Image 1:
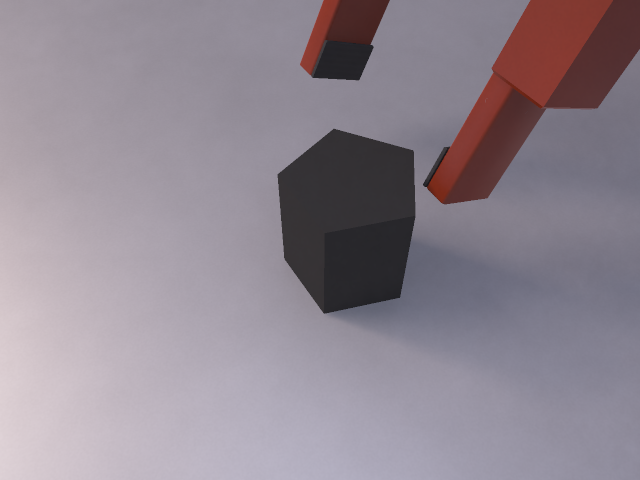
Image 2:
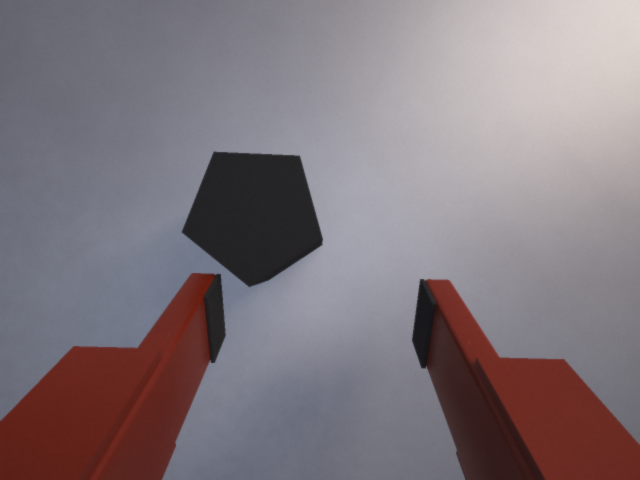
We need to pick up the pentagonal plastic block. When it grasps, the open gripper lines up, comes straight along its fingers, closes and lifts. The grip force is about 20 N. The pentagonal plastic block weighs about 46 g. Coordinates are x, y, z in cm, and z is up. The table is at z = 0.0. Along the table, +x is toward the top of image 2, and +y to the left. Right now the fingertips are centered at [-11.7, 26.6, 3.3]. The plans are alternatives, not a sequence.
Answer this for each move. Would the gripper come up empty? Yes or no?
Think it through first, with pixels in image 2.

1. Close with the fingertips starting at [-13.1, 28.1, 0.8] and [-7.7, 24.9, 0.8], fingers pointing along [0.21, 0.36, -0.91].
Open fingertips: [281, 337] and [361, 199]
Their height above the table: 0.8 cm
Way in: clear.
The fingers overlap it by 1.3 cm from their tips.
They only catch its edge, so the first finger pushes it aside.
Answer: Yes

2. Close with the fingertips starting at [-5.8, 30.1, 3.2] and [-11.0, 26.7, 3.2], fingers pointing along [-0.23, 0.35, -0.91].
Open fingertips: [213, 130] and [315, 285]
Their height above the table: 3.2 cm
Way in: clear.
The fingers overlap it by 1.7 cm from their tips.
Width at the pads: 4.0 cm
Once gripped, the pads press on it head-on.
Weight: about 46 g
Center of mass: [263, 220]
The pads can hold that.
Answer: No

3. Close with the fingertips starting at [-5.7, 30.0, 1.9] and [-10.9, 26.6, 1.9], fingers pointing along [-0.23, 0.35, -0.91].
Open fingertips: [226, 141] and [318, 281]
Their height above the table: 1.9 cm
Way in: clear.
The fingers overlap it by 2.9 cm from their tips.
Width at the pads: 4.0 cm
Once gripped, the pads press on it head-on.
Weight: about 46 g
Center of mass: [263, 220]
The pads can hold that.
Answer: No

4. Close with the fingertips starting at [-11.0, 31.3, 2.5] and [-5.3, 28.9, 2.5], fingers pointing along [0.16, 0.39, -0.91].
Open fingertips: [183, 286] and [253, 124]
Their height above the table: 2.5 cm
Way in: clear.
The fingers overlap it by 2.5 cm from their tips.
Width at the pads: 3.8 cm
Once gripped, the pads press on it about 20° from head-on.
Weight: about 46 g
Center of mass: [263, 220]
The pads can hold that.
Answer: No

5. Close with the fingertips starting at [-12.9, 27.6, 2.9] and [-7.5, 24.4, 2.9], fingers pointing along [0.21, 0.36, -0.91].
Open fingertips: [288, 342] and [382, 183]
Their height above the table: 2.9 cm
Way in: clear.
The fingers overlap it by 0.7 cm from their tips.
They meet a corner or a slope.
That's too steep for friction to hold.
Answer: Yes

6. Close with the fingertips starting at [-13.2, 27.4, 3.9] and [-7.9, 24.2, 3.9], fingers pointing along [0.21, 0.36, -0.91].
Open fingertips: [293, 360] and [394, 188]
Their height above the table: 3.9 cm
Way in: clear.
Between the pads: nothing. They close 0.2 cm short of it.
Answer: Yes

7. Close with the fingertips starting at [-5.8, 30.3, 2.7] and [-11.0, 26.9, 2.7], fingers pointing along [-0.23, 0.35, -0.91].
Open fingertips: [211, 136] and [309, 285]
Their height above the table: 2.7 cm
Way in: clear.
The fingers overlap it by 2.3 cm from their tips.
Width at the pads: 4.0 cm
Once gripped, the pads press on it head-on.
Weight: about 46 g
Center of mass: [263, 220]
The pads can hold that.
Answer: No

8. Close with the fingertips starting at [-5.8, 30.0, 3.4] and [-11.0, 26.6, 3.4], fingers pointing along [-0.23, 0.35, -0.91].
Open fingertips: [214, 128] and [318, 285]
Their height above the table: 3.4 cm
Way in: clear.
The fingers overlap it by 1.5 cm from their tips.
Width at the pads: 4.0 cm
Once gripped, the pads press on it head-on.
Weight: about 46 g
Center of mass: [263, 220]
The pads can hold that.
Answer: No
